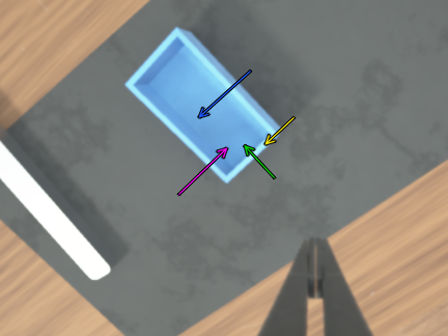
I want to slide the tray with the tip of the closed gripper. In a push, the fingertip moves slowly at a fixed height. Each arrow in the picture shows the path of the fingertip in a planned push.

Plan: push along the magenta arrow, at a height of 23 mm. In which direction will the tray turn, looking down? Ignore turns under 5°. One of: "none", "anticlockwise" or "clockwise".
anticlockwise
